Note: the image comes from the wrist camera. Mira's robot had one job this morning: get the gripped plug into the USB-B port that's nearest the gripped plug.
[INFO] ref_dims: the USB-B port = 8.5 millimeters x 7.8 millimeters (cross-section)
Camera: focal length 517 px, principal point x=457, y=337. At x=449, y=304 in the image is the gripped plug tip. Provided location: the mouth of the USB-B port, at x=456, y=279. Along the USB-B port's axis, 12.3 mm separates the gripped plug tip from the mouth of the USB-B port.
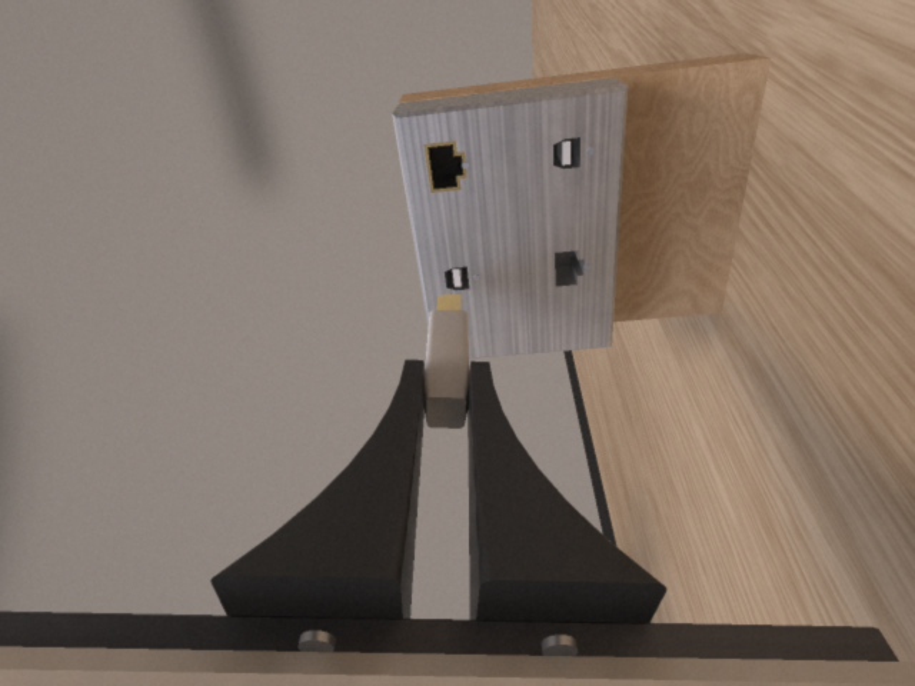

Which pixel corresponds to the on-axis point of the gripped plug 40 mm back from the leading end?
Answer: x=446, y=390
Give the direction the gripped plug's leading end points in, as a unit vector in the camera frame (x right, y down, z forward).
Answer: [0.00, -0.59, 0.80]
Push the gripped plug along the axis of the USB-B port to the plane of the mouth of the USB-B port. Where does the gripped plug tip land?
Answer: x=450, y=286
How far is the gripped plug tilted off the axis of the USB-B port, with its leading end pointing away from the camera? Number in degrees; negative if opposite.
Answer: -3.2
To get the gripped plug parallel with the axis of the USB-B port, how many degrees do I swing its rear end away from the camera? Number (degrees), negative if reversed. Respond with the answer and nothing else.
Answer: -3.2
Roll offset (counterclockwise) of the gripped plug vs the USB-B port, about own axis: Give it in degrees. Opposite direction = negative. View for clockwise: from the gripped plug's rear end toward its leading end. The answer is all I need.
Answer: -8.1
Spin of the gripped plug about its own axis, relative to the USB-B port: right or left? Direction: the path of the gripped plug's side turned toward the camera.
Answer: Right
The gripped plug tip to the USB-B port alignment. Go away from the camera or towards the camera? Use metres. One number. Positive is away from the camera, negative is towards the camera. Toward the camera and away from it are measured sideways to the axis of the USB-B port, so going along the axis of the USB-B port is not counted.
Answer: -0.003
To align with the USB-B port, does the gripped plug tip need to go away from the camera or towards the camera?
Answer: Towards
